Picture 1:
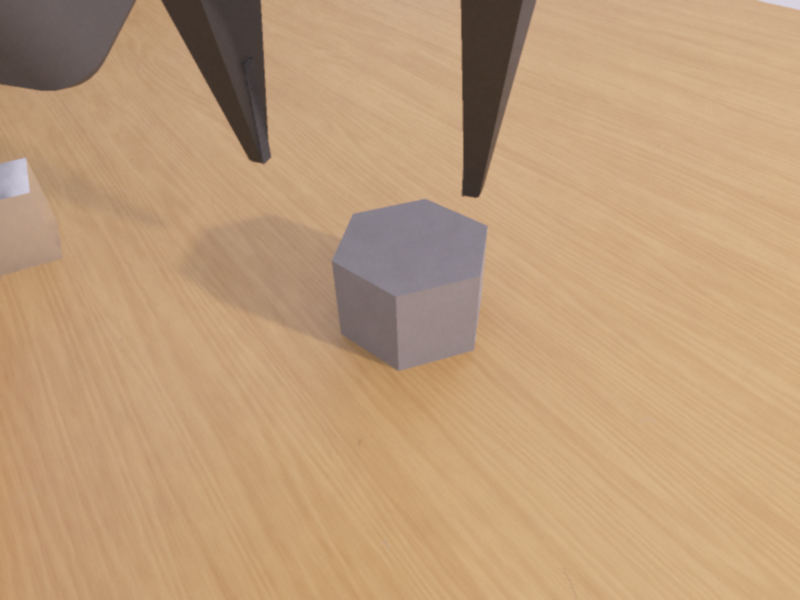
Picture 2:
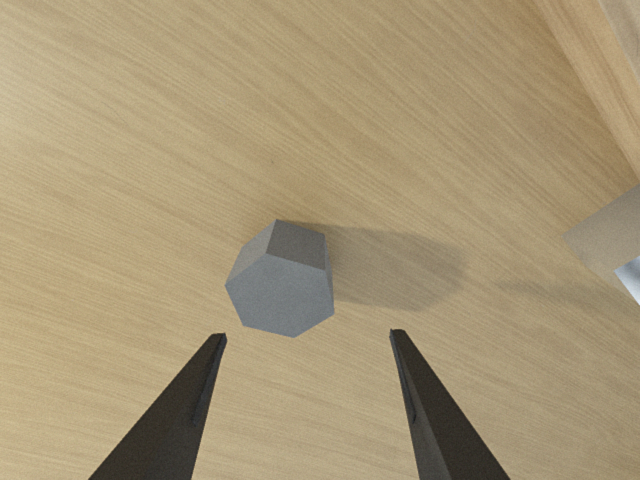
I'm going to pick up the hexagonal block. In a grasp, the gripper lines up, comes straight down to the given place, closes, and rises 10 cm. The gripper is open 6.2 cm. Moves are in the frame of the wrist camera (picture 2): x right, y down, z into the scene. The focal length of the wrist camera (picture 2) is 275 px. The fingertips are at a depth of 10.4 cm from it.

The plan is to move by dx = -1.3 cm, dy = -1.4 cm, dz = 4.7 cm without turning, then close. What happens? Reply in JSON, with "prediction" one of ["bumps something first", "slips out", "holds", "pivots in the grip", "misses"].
{"prediction": "holds"}
